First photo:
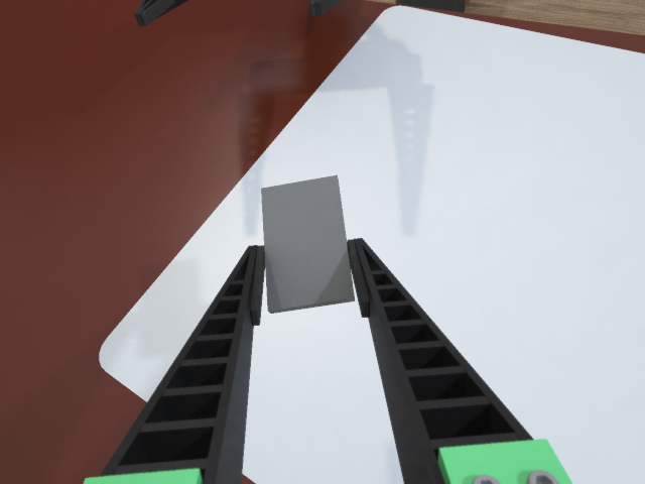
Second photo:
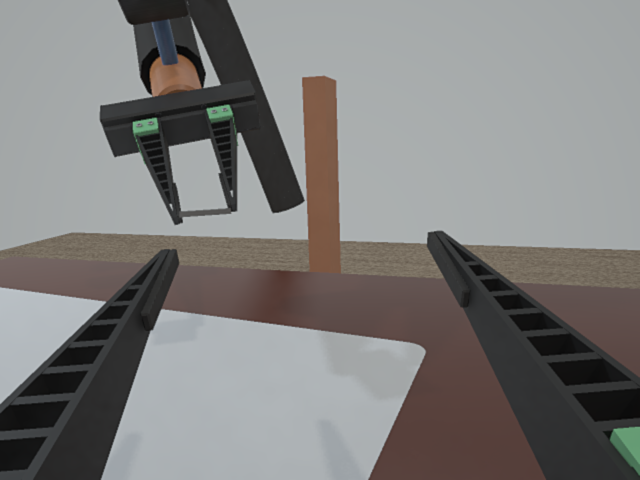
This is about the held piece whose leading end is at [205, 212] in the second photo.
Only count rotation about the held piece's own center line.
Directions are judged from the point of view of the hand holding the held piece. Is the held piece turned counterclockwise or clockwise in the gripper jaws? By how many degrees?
9° counterclockwise
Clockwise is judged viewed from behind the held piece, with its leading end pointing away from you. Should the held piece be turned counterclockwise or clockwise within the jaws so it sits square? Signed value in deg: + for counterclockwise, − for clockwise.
-9
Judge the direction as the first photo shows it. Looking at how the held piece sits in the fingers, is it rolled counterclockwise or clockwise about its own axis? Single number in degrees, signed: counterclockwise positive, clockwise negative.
9
